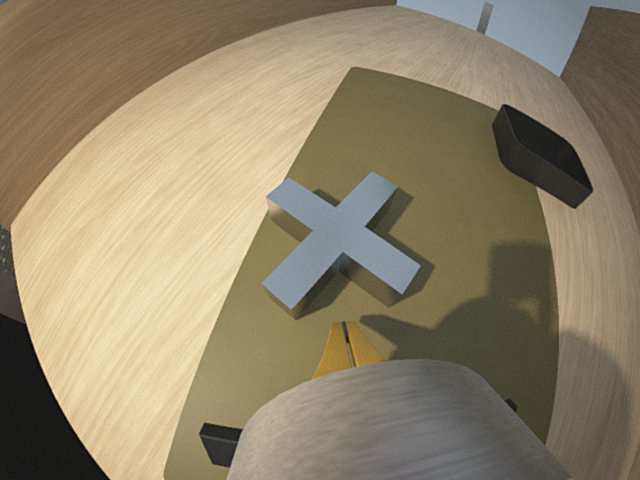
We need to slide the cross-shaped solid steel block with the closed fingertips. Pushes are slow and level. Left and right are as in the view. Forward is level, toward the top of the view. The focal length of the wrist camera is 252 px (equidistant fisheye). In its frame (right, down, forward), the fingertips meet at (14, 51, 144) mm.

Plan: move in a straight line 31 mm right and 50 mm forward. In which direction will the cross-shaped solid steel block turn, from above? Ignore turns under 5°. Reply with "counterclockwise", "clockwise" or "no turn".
counterclockwise

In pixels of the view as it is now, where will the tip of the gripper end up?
(385, 250)

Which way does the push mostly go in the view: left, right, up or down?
up

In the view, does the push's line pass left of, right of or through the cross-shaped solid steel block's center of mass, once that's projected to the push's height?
Right of it
